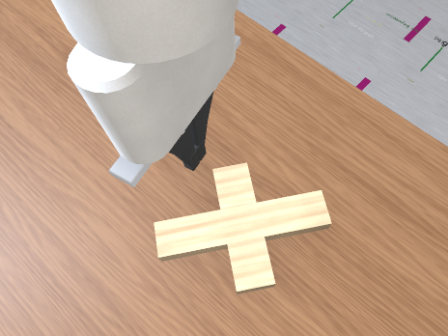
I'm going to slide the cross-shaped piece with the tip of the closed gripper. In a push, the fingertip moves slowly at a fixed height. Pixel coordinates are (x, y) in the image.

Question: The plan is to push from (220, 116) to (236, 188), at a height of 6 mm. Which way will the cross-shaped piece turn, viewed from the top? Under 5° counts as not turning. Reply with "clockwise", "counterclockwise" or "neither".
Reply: neither

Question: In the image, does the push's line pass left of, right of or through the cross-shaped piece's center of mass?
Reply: Through it

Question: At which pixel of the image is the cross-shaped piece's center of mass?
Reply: (242, 225)

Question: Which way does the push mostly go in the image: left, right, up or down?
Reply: down
